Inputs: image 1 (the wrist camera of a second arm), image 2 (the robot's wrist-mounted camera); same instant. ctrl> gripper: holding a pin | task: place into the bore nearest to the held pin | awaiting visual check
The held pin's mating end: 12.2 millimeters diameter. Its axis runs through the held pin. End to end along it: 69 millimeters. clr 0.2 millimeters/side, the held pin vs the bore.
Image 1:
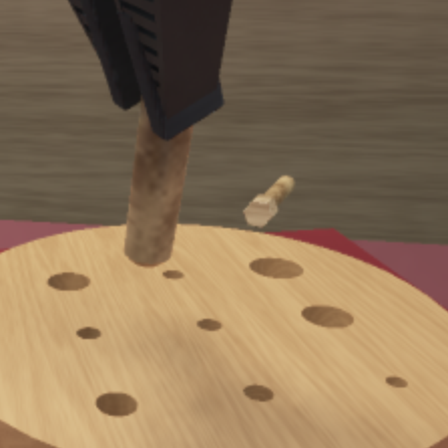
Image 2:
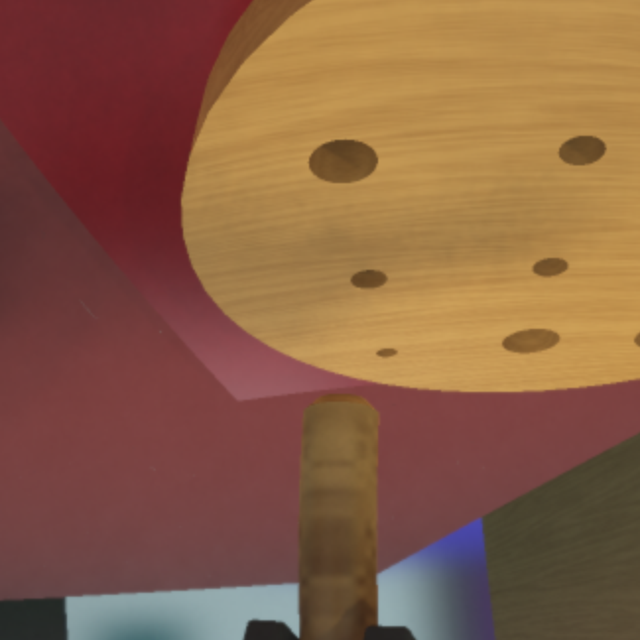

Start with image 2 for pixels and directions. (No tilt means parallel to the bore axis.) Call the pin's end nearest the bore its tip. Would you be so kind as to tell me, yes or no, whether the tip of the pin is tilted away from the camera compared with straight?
No
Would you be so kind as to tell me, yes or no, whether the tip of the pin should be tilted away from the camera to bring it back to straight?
Yes
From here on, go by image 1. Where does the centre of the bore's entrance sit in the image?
[116, 404]
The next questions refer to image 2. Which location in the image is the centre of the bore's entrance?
[343, 162]
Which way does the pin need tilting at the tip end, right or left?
Left
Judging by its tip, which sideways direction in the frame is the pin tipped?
Right
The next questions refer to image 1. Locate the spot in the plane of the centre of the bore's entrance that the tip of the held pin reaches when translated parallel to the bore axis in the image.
[132, 403]
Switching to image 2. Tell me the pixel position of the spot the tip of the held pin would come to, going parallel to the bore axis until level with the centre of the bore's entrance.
[343, 178]
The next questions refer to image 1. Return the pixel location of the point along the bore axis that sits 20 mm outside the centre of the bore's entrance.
[121, 345]
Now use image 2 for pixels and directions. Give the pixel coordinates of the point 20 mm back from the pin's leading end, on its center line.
[337, 527]
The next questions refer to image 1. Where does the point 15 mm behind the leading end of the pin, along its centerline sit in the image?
[154, 203]
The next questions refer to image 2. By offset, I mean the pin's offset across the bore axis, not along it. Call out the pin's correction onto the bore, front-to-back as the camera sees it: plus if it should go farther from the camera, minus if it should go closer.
-4.7 mm
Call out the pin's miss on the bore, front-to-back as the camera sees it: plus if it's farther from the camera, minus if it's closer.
+4.7 mm
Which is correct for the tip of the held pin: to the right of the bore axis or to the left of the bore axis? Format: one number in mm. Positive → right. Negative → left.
0.2
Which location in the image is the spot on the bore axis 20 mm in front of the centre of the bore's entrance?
[339, 251]
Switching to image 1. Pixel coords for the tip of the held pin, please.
[146, 259]
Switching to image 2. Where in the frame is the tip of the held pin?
[341, 401]
